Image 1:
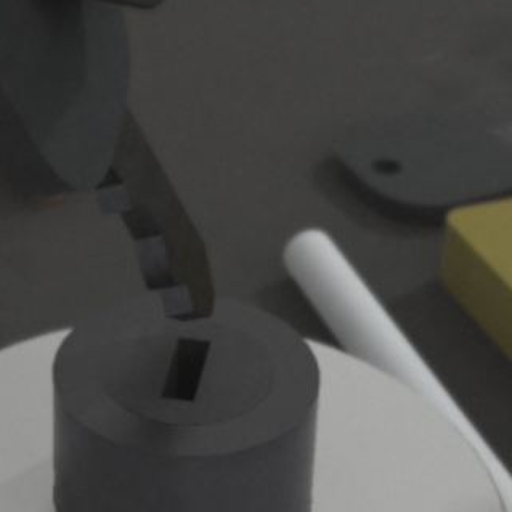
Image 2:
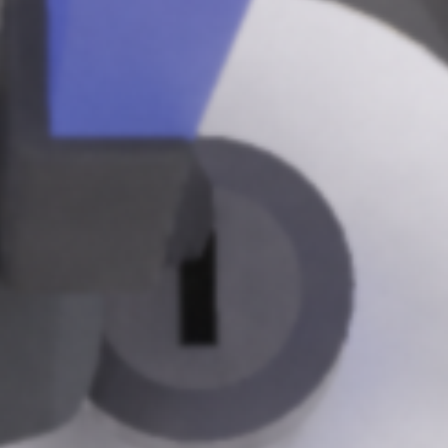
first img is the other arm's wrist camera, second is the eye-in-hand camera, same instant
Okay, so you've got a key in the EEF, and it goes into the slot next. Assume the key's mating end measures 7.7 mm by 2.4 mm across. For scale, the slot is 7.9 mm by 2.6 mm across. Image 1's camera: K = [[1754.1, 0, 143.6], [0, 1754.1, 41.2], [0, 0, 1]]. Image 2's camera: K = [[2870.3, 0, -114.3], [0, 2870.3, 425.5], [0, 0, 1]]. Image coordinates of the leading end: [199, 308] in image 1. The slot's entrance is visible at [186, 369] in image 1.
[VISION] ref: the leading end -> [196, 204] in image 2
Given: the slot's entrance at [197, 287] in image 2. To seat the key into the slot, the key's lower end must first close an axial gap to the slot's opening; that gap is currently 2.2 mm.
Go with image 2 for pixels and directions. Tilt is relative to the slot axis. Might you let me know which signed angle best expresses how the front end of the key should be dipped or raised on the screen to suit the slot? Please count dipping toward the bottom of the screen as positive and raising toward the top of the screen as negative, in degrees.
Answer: +13°
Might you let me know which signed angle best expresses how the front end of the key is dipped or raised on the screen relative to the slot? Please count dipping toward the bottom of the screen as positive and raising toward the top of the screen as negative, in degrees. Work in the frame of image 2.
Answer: -13°
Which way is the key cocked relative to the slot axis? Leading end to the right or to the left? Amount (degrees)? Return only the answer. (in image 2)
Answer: 22° right
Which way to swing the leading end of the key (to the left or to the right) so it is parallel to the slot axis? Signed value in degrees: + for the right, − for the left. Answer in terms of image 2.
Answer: -22
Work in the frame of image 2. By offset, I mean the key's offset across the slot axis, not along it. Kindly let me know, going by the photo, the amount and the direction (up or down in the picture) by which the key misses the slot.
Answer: Up, 5.1 mm
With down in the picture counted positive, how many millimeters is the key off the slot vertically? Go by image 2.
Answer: -5.1 mm
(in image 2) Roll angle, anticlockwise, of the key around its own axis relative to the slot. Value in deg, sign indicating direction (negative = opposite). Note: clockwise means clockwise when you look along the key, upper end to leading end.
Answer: 0
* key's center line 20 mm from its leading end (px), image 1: [95, 125]
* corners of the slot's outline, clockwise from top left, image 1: [178, 337], [211, 342], [193, 402], [159, 397]
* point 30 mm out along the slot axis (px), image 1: [197, 17]
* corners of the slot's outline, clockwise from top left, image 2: [176, 229], [215, 228], [218, 346], [178, 347]
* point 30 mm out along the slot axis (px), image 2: [189, 197]
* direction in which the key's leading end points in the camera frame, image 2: [0.48, -0.13, 0.87]
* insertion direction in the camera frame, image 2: [0.12, 0.12, 0.99]
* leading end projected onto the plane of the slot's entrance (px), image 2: [197, 211]
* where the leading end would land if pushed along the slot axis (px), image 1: [199, 331]
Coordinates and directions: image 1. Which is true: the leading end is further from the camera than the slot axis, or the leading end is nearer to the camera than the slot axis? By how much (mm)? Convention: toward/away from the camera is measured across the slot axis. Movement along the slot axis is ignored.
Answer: 5.1 mm further
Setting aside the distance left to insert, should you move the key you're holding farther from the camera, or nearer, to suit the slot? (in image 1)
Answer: Nearer
